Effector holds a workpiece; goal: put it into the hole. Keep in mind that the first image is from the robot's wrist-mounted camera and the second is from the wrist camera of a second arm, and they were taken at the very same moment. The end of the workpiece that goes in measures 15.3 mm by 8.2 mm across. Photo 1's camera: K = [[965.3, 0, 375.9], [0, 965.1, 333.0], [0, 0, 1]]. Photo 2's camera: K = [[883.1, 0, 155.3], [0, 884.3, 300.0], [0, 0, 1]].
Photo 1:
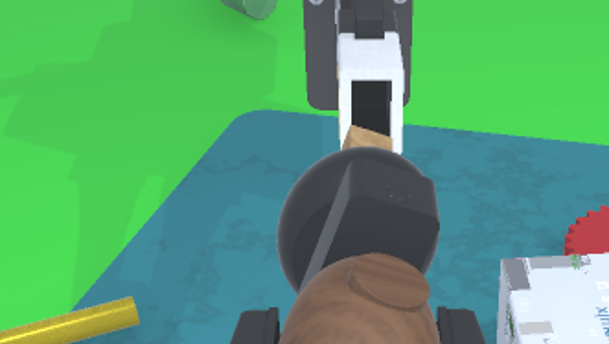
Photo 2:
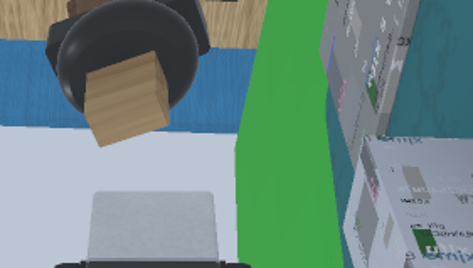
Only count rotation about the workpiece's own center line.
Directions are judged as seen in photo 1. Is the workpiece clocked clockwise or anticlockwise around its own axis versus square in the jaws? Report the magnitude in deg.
20° clockwise
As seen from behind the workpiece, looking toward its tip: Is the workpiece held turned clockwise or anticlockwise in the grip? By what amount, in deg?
20° clockwise
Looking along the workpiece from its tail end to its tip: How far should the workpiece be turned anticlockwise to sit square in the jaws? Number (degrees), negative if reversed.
20
